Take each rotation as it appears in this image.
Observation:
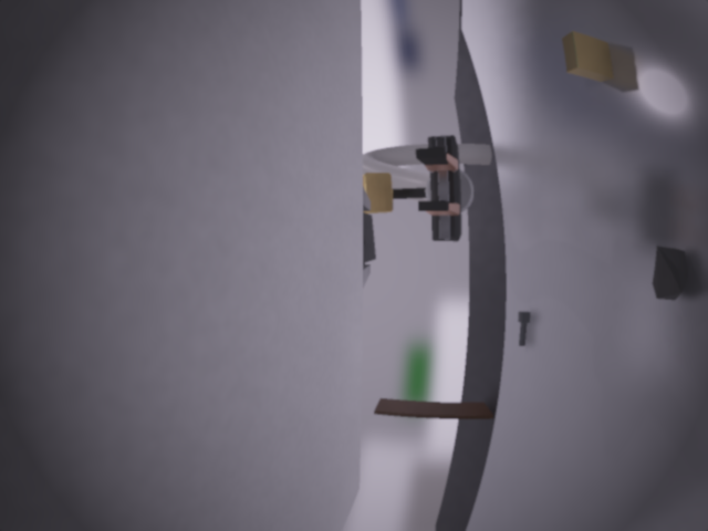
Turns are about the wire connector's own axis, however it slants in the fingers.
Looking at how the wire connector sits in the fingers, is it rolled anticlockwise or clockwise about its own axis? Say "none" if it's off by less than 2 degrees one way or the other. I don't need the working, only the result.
Anticlockwise
